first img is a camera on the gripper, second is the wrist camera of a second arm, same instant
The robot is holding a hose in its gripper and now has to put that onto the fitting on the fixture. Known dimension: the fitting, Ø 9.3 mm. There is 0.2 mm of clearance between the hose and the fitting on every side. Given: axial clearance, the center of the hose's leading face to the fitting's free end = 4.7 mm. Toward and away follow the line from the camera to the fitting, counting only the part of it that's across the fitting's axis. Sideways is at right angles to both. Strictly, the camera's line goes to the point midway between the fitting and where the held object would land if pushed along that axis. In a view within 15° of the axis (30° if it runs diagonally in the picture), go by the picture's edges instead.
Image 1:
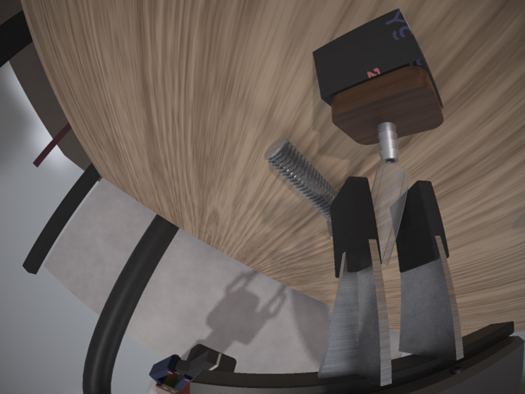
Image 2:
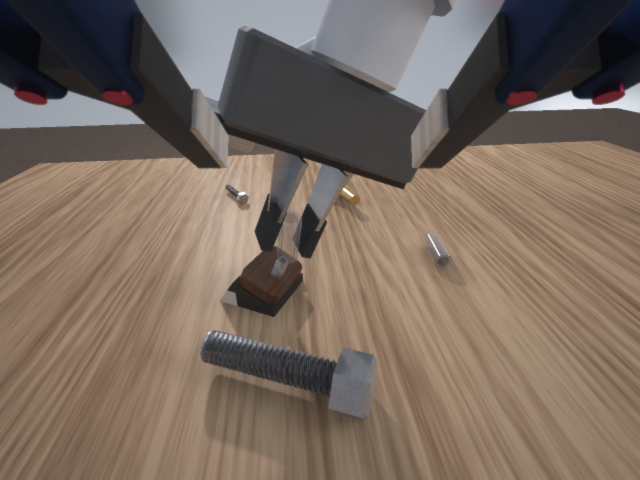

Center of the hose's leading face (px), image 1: [393, 172]
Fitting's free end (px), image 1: [390, 161]
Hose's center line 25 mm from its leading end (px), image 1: [379, 228]
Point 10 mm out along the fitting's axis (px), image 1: [391, 183]
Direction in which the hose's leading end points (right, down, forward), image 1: [0.38, -0.91, 0.18]
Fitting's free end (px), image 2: [283, 260]
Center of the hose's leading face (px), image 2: [287, 256]
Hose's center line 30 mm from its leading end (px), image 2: [289, 226]
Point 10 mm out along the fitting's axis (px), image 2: [287, 250]
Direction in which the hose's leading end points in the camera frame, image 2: [-0.12, 0.67, 0.73]
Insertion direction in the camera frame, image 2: [-0.38, 0.70, 0.60]
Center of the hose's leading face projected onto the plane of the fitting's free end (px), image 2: [285, 260]
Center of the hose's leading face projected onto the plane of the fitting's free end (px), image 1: [392, 161]
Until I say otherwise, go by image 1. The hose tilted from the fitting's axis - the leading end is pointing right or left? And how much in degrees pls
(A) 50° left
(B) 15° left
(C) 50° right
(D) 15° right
D
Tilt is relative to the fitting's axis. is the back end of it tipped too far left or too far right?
left
